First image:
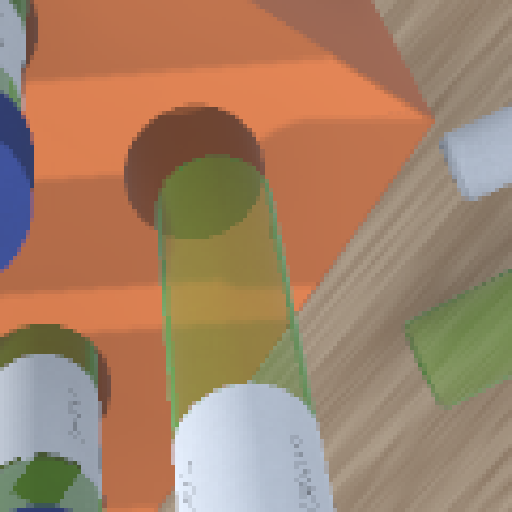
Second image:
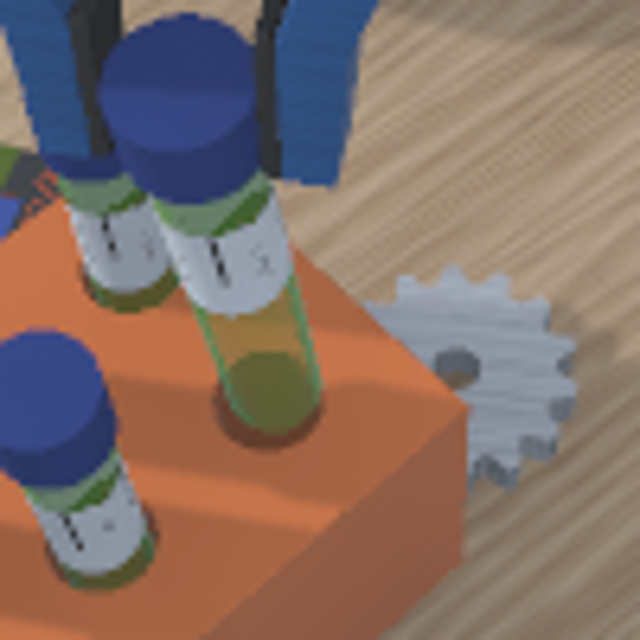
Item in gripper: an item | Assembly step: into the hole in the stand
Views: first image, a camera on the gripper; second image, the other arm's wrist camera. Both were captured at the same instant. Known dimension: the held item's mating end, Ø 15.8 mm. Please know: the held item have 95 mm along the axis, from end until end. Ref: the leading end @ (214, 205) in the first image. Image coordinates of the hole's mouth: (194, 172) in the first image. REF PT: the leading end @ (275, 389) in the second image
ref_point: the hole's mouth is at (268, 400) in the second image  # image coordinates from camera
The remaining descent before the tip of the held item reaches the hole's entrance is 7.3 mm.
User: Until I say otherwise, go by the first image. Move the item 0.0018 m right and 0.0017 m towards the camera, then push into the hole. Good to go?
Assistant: No. That move goes the wrong way. Swing the item's back end 6° towards the camera, pivoting on its leading end. Shift the item 0.0018 m left and 0.0017 m towards the camera. Then guide it straight in.
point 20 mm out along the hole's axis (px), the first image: (206, 241)
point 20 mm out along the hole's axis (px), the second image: (258, 342)
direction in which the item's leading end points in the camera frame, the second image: [0.03, 0.41, 0.91]
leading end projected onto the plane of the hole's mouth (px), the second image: (278, 409)
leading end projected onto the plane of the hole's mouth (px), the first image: (209, 181)
